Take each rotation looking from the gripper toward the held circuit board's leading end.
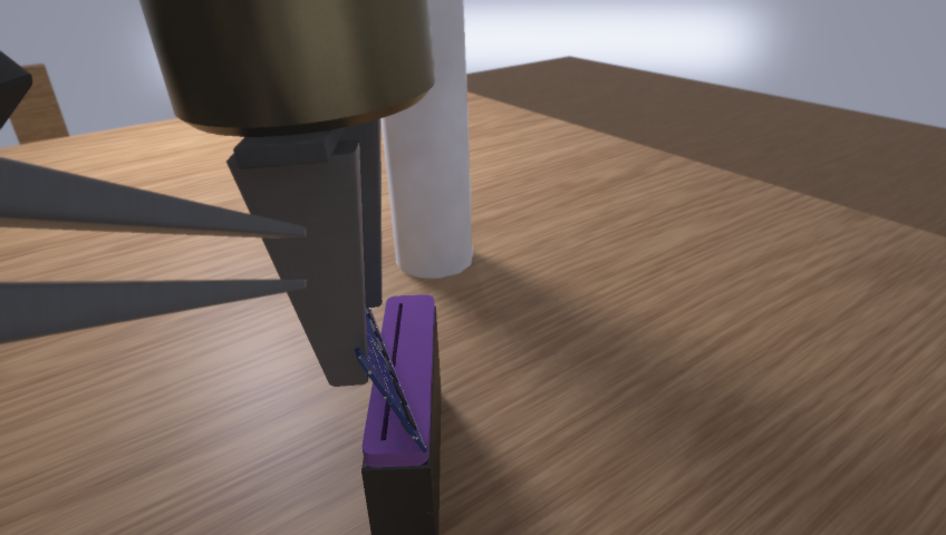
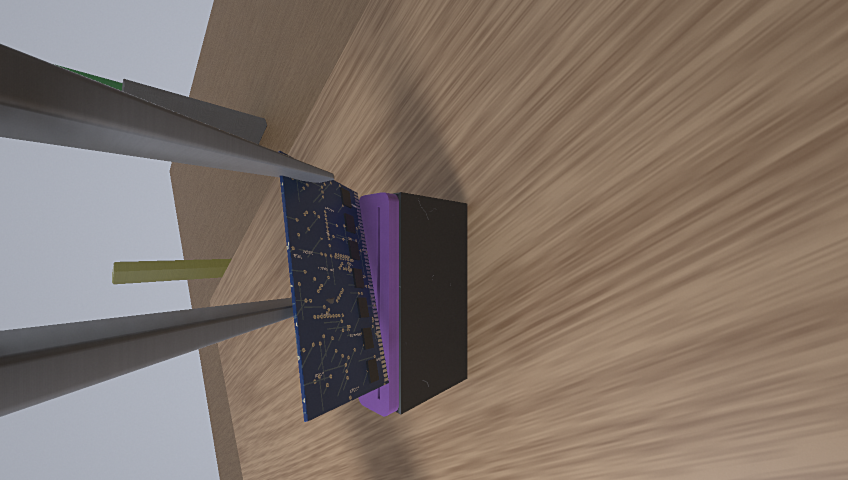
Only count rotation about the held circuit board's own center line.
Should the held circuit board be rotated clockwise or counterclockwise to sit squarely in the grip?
Clockwise
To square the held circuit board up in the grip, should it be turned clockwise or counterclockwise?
Clockwise
